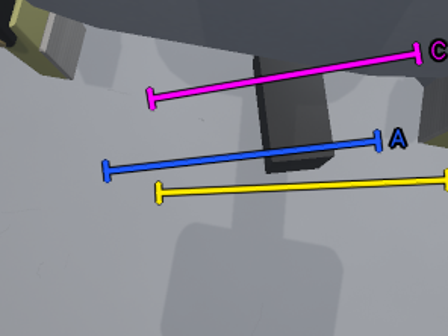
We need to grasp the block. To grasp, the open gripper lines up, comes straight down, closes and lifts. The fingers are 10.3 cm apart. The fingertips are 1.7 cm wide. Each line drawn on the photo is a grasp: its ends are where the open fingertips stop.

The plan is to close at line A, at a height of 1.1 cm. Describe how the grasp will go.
It's held firmly, and lifts cleanly.
